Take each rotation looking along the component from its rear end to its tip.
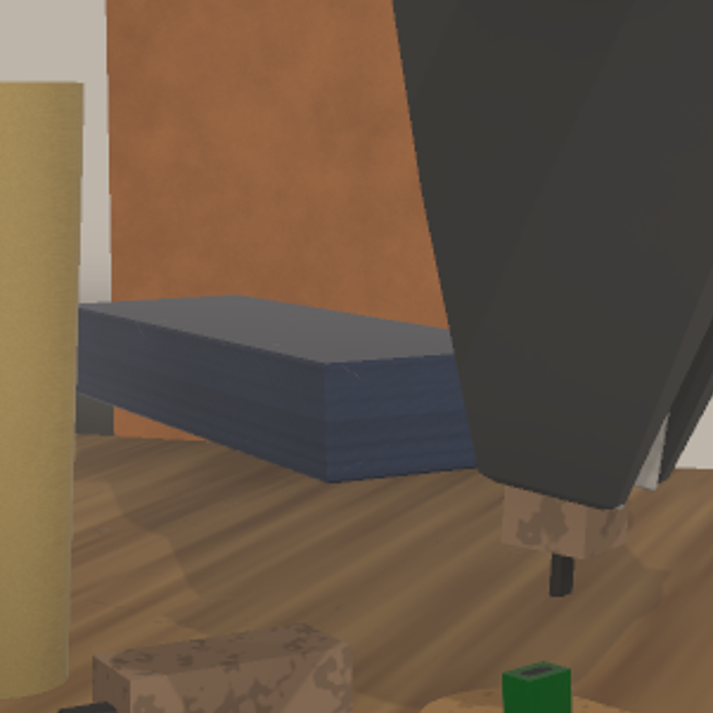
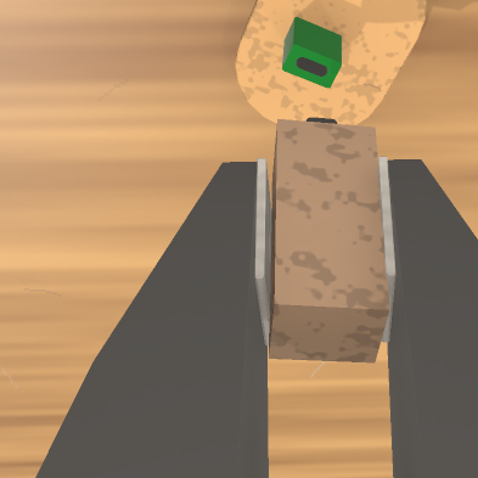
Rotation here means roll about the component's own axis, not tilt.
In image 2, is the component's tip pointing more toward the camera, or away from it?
Away
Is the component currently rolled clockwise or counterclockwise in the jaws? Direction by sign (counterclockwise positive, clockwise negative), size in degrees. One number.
-7
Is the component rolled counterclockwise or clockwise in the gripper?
Clockwise
